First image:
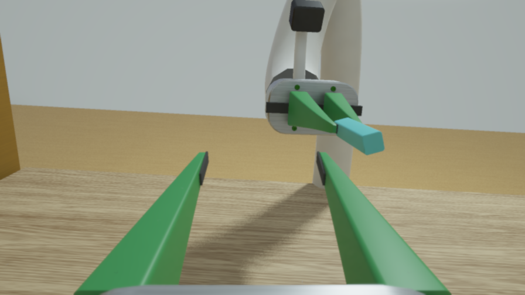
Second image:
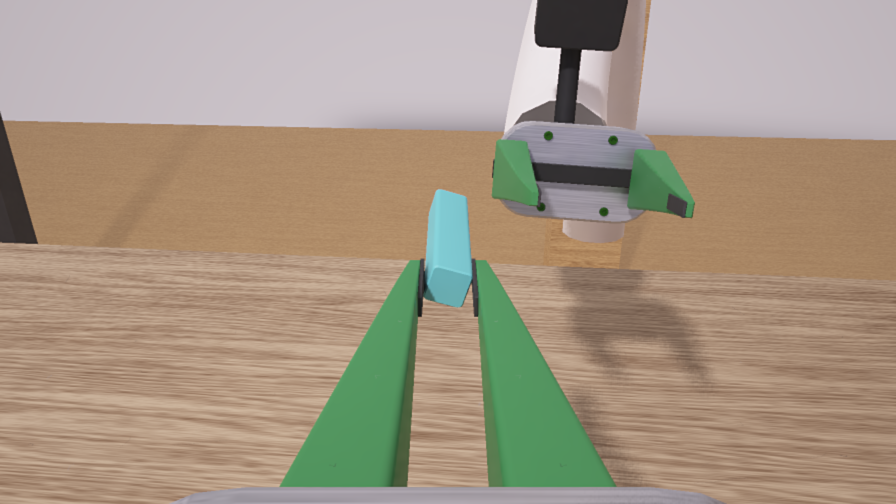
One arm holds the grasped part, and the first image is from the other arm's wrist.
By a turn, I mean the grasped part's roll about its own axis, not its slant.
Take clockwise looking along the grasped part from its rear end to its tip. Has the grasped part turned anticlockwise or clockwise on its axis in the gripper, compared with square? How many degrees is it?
17.0° clockwise
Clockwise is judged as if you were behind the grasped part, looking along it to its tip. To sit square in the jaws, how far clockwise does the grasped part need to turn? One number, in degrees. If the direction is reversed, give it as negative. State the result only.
-17.0
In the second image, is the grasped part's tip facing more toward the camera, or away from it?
away
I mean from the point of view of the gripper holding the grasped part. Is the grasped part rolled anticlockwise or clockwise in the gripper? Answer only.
clockwise
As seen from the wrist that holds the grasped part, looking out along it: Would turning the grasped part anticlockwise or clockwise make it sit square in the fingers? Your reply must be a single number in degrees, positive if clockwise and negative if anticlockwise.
-17.0
